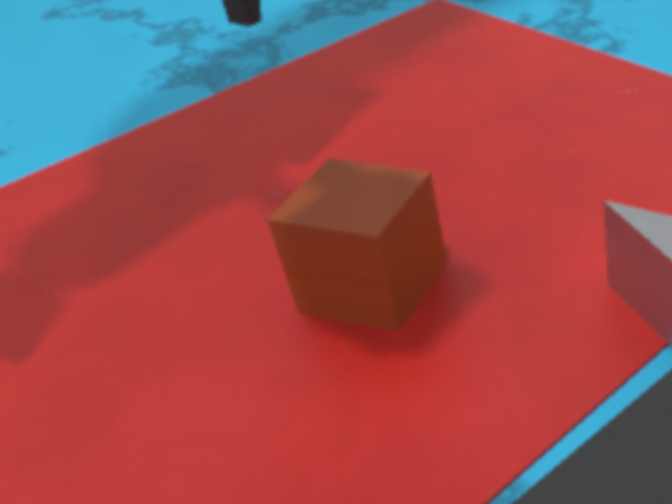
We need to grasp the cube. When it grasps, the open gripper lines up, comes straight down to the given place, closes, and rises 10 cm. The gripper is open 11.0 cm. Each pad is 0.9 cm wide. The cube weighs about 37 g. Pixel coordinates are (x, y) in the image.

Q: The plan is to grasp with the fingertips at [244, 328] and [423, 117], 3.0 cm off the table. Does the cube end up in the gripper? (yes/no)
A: yes
